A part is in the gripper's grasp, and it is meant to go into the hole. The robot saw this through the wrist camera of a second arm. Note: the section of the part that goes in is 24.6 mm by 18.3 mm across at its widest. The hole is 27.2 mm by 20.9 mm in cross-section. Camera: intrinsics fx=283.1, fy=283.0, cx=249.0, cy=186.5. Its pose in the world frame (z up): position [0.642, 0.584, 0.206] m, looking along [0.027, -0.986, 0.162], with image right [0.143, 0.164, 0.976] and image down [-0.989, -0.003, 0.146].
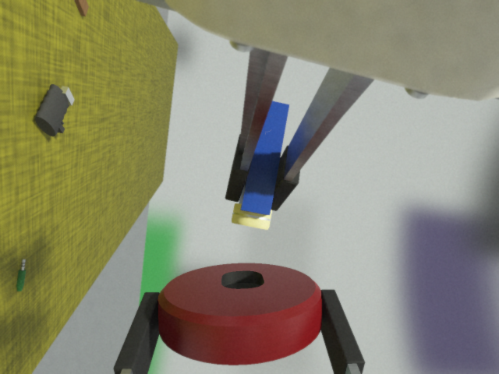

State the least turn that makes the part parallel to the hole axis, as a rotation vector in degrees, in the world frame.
[1, 13, 5]
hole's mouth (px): x=242, y=279
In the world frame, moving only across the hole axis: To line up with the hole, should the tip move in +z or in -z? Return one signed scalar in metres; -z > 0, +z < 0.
0.0038
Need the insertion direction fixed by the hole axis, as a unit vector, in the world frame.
[-0.99, 0.00, 0.17]
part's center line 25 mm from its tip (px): x=258, y=177
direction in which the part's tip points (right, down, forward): [-0.18, 0.98, -0.12]
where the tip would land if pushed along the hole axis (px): x=250, y=278
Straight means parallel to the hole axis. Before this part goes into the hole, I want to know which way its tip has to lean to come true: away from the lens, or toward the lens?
Away from the lens
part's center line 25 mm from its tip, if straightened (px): x=248, y=176
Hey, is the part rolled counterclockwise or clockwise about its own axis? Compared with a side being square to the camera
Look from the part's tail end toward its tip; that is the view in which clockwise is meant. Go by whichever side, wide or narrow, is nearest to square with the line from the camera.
counterclockwise
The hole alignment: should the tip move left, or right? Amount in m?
left, 0.0039 m
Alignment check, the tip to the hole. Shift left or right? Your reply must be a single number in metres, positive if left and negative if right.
0.0039
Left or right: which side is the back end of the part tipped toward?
Right
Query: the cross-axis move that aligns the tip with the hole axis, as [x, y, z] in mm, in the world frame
[-0.6, -0.6, -3.8]
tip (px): x=249, y=226
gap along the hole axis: 0.0264 m
